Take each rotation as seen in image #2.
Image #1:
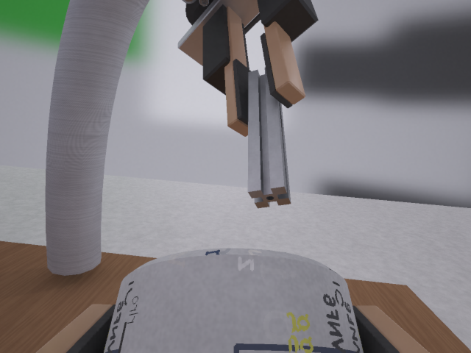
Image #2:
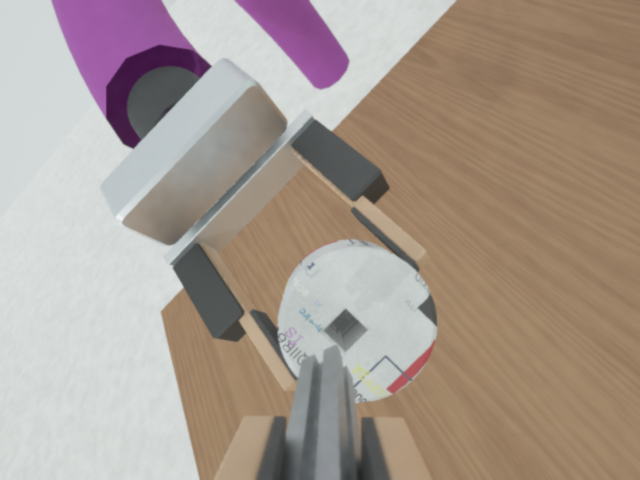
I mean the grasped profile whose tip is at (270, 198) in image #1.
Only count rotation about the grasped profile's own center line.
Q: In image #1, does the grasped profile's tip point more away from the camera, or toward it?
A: Toward
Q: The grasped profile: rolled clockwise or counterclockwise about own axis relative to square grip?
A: Counterclockwise
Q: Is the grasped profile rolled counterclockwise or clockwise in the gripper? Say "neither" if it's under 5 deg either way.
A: Counterclockwise
